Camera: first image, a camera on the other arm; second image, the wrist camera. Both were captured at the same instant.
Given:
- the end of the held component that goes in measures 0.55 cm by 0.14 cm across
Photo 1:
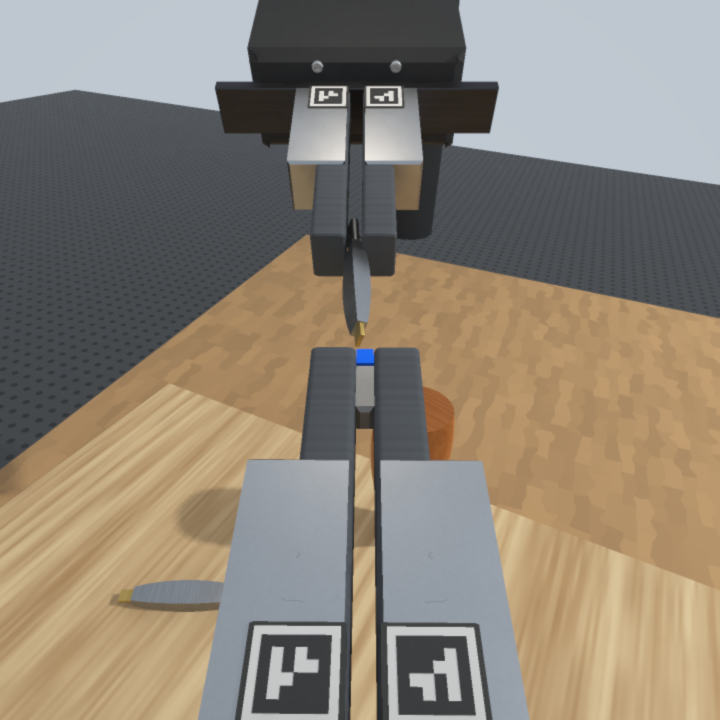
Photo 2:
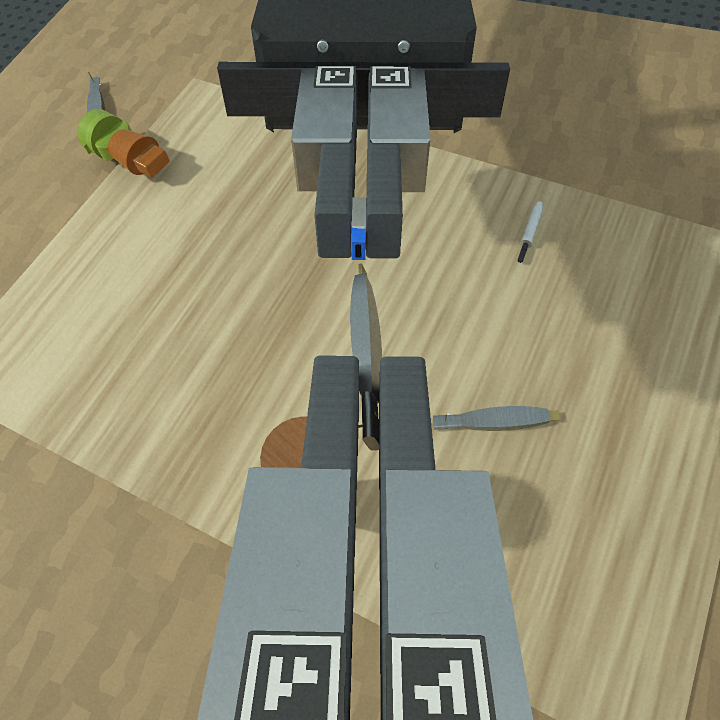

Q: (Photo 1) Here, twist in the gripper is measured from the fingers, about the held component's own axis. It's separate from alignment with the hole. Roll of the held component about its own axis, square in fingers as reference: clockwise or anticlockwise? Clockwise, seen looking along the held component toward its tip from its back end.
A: anticlockwise
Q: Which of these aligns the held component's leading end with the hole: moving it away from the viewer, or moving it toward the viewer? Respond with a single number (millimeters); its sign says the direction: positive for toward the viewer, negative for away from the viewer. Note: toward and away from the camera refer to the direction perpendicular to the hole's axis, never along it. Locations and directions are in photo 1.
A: 0
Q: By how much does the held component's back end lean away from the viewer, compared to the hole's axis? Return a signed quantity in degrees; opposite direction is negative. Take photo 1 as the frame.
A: -2
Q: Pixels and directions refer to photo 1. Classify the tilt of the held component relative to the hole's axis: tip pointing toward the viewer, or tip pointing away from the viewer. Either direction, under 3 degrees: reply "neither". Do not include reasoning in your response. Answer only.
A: neither
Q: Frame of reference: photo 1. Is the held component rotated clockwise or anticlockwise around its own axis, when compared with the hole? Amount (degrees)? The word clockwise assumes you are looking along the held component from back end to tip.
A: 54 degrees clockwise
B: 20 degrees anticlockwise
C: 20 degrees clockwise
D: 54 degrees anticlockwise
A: B
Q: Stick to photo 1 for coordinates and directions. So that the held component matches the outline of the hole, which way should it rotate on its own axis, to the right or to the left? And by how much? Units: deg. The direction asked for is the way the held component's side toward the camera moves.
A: left, 20 degrees
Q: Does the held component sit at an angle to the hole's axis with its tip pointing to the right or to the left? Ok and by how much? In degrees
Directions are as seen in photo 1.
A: right, 3 degrees
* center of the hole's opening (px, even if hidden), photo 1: (365, 359)
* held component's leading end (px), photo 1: (359, 341)
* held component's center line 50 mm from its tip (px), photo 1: (353, 249)
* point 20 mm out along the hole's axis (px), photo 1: (365, 317)
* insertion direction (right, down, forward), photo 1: [-0.01, 0.67, -0.74]
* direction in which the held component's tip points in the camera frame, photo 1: [0.04, 0.69, -0.72]
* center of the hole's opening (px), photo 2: (358, 251)
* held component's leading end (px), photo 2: (362, 268)
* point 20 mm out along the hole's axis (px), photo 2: (357, 294)
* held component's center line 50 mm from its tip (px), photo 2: (369, 393)
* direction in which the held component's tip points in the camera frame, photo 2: [-0.03, -0.79, 0.61]
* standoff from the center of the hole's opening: 8 mm
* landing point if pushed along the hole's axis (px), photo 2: (363, 251)
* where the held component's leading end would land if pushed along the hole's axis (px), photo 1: (359, 359)
